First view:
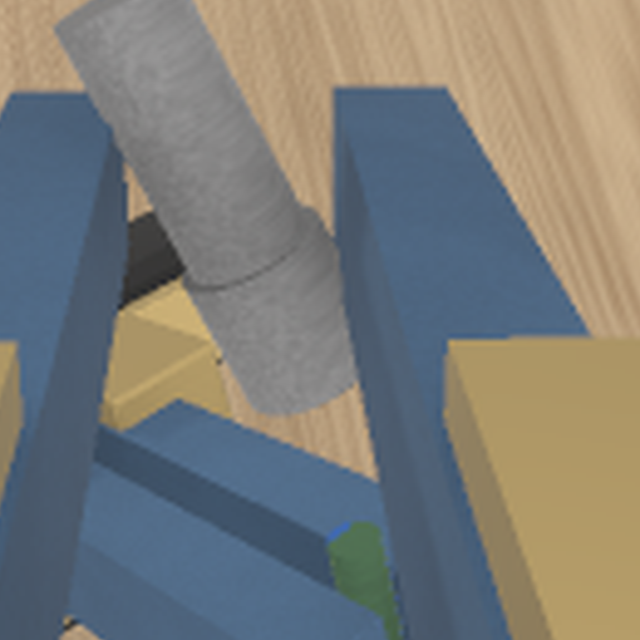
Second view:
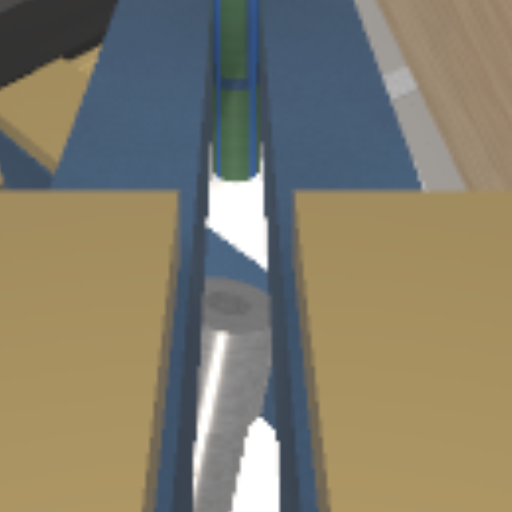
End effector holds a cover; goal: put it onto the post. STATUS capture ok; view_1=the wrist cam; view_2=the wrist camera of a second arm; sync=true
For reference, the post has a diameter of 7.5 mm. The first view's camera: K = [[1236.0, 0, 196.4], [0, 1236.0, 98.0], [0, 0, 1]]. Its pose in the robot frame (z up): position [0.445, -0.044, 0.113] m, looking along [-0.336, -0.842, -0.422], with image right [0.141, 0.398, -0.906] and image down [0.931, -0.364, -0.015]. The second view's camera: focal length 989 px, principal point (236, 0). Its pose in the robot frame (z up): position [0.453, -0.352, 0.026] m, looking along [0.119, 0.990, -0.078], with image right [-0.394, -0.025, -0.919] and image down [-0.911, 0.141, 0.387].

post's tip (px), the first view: (354, 539)
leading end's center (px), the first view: (315, 368)
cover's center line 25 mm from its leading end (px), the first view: (224, 199)
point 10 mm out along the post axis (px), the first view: (339, 474)
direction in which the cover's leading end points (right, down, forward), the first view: [0.46, 0.86, 0.23]
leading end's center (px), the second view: (228, 303)
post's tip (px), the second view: (236, 169)
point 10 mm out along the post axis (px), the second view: (236, 223)
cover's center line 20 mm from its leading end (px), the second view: (206, 408)
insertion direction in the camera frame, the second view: [0.00, -0.93, -0.36]
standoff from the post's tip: 27.1 mm
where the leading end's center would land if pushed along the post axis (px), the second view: (227, 163)
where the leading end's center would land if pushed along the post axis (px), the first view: (356, 549)
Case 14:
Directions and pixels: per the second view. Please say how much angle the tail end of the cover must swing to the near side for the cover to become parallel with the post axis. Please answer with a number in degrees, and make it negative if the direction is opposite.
-10
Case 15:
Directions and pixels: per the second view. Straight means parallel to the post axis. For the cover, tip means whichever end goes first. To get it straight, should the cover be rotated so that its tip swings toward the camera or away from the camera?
Toward the camera
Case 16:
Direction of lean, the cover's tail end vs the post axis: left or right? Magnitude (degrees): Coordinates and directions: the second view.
11° left
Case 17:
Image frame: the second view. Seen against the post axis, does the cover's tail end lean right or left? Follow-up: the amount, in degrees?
11° left
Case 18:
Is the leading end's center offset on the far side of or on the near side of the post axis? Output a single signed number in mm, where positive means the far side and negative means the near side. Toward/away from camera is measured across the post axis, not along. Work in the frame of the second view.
1.8
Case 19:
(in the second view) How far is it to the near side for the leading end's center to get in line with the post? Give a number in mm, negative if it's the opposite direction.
1.8
